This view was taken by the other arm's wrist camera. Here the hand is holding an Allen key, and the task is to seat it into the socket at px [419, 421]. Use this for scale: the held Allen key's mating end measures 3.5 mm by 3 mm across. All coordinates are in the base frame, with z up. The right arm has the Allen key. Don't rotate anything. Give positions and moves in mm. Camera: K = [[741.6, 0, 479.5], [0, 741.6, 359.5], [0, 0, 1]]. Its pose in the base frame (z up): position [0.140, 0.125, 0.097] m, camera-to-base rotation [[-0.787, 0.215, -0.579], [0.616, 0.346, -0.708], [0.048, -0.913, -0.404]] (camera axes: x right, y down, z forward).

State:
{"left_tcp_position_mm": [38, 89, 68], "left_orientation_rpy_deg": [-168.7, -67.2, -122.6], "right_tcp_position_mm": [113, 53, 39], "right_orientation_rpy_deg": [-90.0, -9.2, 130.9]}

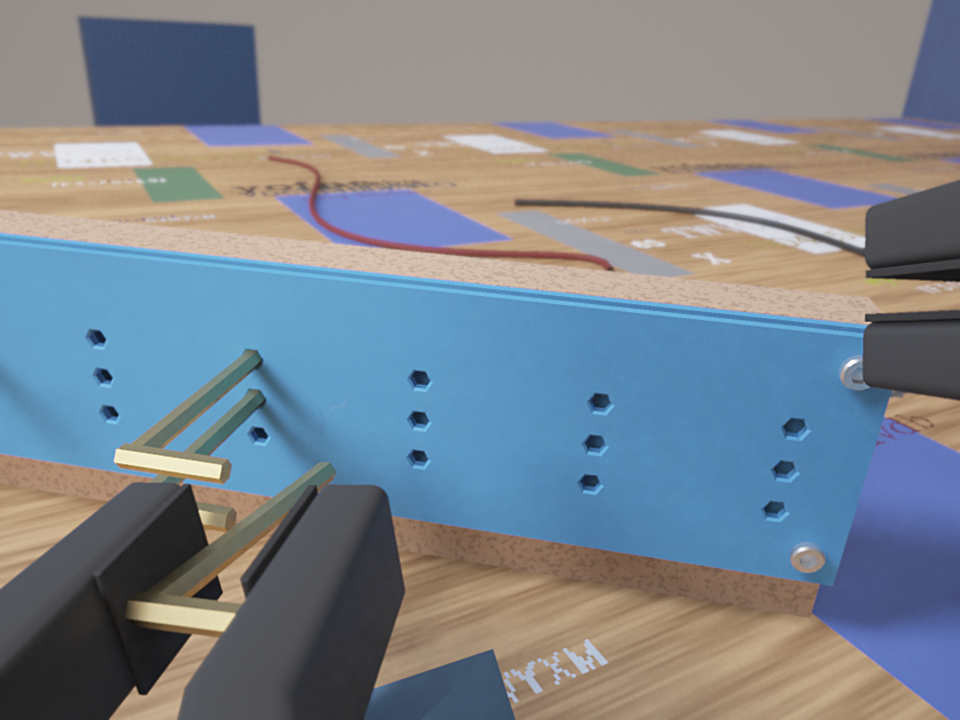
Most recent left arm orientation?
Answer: [-168.7, -67.2, -122.6]
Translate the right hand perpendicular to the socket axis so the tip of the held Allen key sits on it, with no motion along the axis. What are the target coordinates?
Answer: [107, 60, 38]
